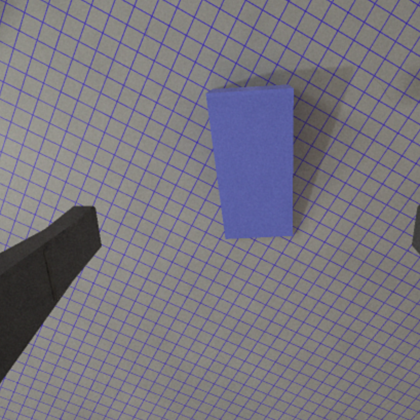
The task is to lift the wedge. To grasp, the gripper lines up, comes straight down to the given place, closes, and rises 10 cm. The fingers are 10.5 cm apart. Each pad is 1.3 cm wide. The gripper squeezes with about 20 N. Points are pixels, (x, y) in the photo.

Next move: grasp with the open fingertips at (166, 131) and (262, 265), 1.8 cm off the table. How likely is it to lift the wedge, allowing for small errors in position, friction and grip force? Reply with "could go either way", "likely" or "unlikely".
unlikely
